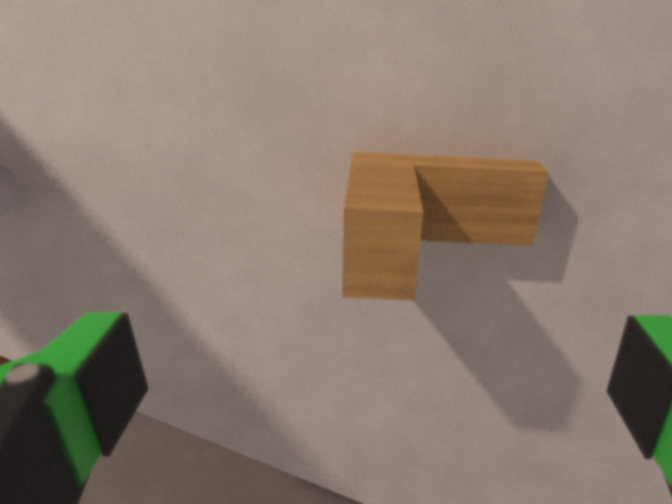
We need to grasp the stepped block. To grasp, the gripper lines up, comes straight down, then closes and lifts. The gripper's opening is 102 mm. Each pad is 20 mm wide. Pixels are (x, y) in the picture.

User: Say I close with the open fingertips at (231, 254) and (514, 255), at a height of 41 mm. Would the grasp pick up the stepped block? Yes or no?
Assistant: Yes
